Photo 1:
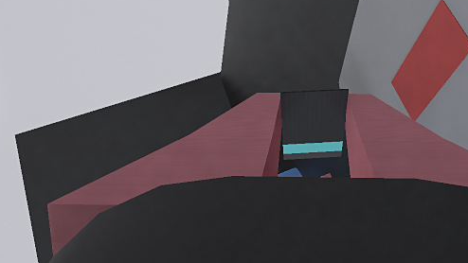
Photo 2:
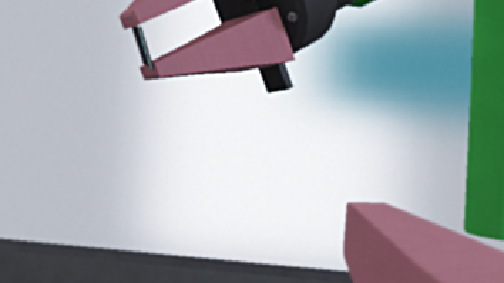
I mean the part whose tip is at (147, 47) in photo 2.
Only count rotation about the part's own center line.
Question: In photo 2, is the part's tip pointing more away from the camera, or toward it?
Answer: toward
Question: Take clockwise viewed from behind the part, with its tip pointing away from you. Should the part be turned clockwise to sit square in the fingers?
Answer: yes
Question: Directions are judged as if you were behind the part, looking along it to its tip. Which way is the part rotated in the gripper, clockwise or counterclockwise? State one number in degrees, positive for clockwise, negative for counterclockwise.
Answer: -4
